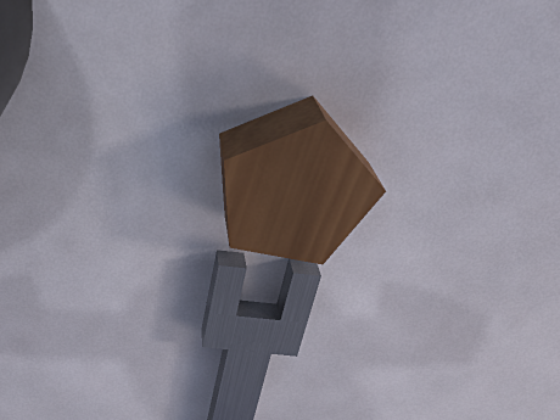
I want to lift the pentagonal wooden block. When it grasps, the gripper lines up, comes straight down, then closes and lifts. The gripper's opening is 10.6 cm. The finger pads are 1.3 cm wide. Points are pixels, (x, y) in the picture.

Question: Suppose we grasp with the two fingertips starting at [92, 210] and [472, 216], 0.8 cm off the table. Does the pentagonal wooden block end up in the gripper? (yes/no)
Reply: yes
